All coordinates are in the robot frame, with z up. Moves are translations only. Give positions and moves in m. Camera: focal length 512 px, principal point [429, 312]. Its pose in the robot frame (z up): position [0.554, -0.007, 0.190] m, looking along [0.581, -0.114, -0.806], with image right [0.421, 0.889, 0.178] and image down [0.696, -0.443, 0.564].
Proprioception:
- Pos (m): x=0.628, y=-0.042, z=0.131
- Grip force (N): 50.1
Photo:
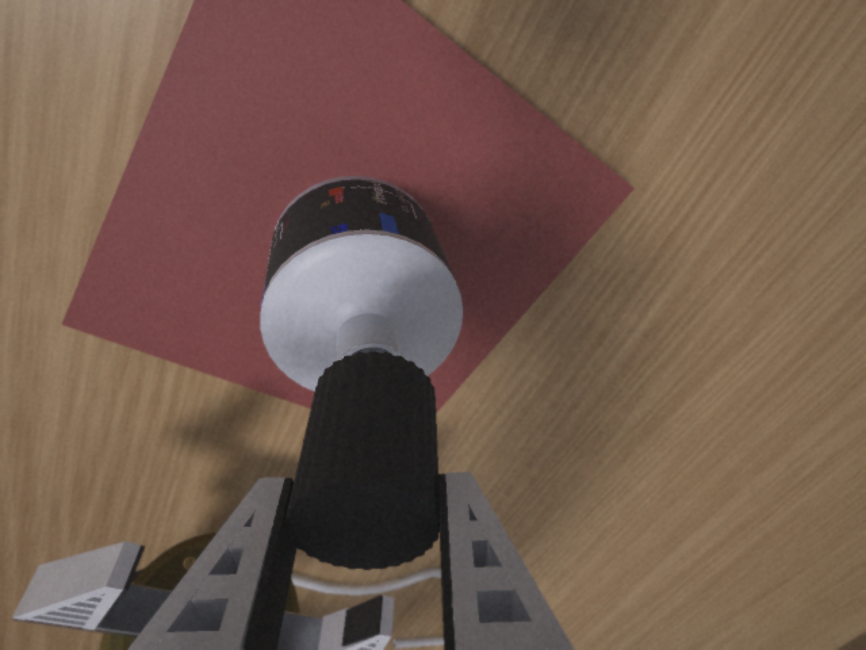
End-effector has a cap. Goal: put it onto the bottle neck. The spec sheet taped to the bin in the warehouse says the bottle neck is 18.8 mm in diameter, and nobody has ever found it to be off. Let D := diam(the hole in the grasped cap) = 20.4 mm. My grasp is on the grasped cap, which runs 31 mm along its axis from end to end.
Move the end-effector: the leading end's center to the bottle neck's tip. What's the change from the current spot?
x=0.016, y=-0.007, z=-0.030
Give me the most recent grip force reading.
50.1 N
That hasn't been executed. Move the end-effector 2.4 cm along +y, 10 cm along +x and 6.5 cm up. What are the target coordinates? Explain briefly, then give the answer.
Now at x=0.628, y=-0.042, z=0.131
Move by x=0.100, y=0.024, z=0.065
x: 0.628 + 0.100 = 0.728
y: -0.042 + 0.024 = -0.018
z: 0.131 + 0.065 = 0.196
So: x=0.728, y=-0.018, z=0.196
